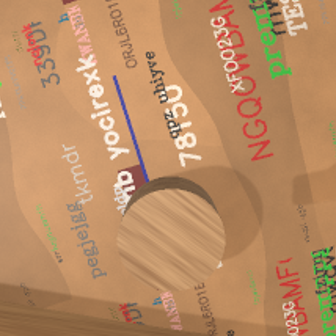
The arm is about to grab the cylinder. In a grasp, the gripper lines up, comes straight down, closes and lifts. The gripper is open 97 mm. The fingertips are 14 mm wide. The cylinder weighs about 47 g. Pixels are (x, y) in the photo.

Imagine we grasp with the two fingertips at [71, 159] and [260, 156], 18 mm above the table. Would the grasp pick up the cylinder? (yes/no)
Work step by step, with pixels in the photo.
Way in: clear.
Between the pads: nothing. They close 7 mm to the side of it.
Answer: no
